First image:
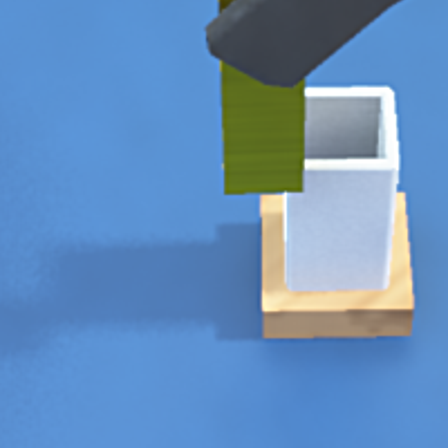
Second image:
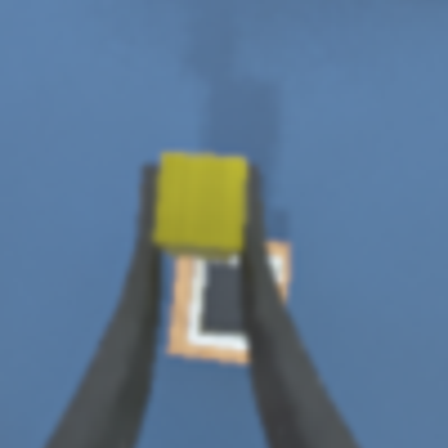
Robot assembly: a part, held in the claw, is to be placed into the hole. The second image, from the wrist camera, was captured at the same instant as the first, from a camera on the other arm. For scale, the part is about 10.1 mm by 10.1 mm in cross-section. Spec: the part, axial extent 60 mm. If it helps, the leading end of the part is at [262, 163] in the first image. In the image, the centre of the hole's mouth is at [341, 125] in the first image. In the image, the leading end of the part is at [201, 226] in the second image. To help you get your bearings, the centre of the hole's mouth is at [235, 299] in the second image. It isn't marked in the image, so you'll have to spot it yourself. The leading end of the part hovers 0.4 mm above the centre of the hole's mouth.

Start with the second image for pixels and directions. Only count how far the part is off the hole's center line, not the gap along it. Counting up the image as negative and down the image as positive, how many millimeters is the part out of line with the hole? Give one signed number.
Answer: -11.3 mm
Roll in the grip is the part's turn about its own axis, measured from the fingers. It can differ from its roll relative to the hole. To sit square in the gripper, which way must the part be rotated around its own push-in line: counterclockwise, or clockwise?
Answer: It must be rotated counterclockwise, by 4 degrees.
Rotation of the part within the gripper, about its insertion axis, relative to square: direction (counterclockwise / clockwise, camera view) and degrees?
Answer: clockwise, 4°
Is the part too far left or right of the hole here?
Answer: left
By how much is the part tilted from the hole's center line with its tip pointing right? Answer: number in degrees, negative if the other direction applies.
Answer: 0
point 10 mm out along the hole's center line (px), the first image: [343, 73]
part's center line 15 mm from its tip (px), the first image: [261, 84]
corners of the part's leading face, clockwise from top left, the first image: [222, 135], [299, 133], [303, 192], [224, 195]
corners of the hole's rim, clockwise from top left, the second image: [205, 258], [272, 266], [267, 341], [198, 332]
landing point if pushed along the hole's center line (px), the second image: [201, 226]
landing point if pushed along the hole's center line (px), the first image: [262, 165]
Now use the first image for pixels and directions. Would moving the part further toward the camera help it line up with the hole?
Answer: No
